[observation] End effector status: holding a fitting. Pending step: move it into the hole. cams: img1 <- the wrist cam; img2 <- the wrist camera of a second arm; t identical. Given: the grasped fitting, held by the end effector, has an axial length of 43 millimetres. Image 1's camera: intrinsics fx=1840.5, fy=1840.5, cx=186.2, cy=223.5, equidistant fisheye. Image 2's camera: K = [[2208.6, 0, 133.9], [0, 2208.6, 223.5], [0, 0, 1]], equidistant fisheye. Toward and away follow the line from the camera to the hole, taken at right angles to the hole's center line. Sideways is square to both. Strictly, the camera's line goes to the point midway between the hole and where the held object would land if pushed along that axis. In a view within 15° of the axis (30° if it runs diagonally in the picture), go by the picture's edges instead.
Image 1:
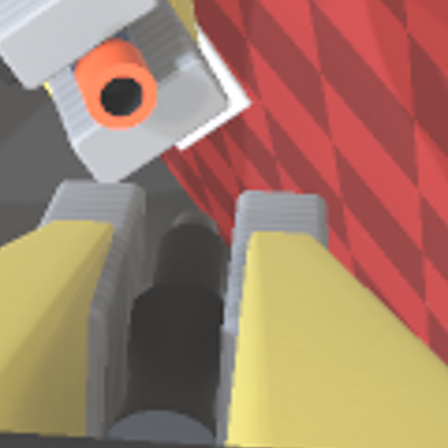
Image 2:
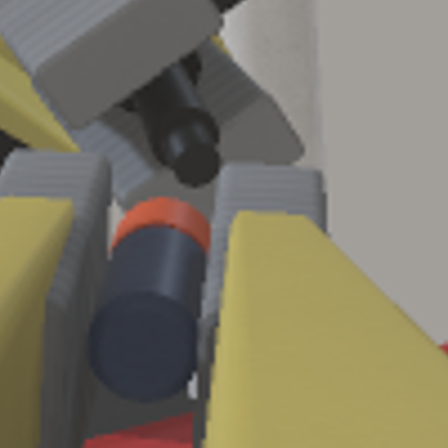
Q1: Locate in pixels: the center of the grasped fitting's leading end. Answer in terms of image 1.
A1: (194,230)

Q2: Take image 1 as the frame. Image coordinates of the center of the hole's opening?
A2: (121,96)

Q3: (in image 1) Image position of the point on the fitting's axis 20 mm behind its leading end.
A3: (181,325)

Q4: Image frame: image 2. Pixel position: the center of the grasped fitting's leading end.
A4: (197,166)

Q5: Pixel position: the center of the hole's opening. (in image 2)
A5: (164,247)

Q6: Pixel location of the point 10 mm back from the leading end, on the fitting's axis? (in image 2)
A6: (175,119)

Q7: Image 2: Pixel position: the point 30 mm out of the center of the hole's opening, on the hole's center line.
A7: (183,150)

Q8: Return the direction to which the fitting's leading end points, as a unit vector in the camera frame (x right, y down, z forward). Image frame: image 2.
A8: [0.18, 0.45, -0.87]

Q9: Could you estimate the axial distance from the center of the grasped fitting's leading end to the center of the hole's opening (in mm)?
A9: 28

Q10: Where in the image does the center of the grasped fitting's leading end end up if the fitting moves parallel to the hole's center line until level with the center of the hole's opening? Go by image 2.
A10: (182,258)

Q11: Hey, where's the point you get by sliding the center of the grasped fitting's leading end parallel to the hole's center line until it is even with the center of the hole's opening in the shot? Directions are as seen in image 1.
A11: (134,102)

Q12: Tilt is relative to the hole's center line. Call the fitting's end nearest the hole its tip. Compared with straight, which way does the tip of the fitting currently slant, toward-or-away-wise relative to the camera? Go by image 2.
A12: Away from the camera

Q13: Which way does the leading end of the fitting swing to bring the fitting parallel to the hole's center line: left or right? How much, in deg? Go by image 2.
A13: 15.8° left

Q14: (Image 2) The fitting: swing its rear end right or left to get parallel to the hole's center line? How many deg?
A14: 15.8° right

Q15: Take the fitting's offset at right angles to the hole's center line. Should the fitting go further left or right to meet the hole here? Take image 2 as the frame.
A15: left

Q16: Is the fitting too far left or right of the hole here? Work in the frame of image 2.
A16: right

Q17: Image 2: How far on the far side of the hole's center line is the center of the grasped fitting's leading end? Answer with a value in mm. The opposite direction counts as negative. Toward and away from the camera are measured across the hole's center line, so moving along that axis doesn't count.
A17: +1

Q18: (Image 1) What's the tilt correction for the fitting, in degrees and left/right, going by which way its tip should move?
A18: 12.8° left

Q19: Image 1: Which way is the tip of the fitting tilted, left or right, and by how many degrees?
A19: Right, 12.8 degrees
